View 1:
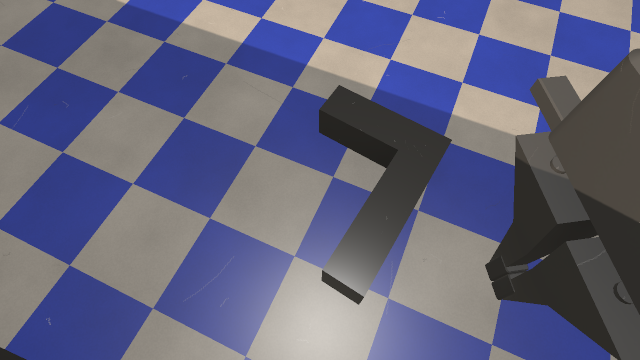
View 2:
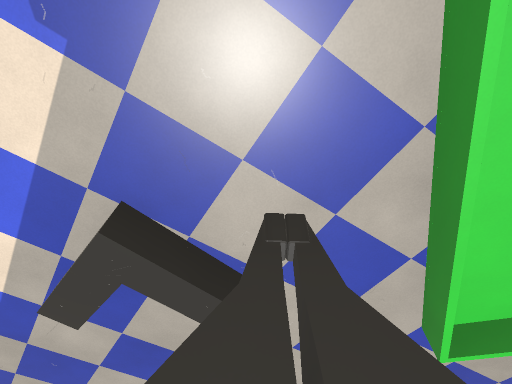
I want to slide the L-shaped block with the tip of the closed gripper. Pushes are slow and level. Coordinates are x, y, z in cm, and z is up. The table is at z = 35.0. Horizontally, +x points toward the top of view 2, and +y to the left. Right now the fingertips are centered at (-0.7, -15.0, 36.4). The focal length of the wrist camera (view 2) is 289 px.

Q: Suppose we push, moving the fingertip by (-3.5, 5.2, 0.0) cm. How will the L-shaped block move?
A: It slides along with almost no turn.

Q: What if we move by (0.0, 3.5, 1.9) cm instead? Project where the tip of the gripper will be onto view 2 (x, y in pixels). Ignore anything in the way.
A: (180, 257)

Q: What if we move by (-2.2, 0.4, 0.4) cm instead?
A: (271, 268)

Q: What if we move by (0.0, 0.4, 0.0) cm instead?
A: (272, 222)

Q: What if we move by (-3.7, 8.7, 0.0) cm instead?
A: (91, 282)

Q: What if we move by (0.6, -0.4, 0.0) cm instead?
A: (296, 209)

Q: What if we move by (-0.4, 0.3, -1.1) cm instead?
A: (273, 213)
